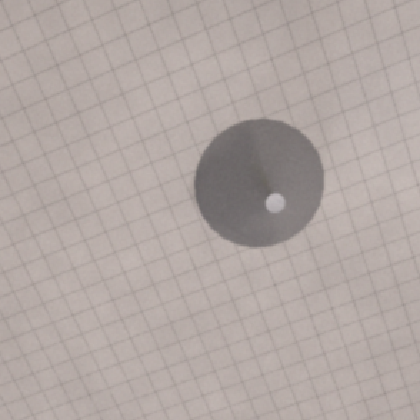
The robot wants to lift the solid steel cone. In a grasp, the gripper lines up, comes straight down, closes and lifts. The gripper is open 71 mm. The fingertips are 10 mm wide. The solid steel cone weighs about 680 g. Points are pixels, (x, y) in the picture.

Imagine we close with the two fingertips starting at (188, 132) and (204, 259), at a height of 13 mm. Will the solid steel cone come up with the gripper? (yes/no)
no
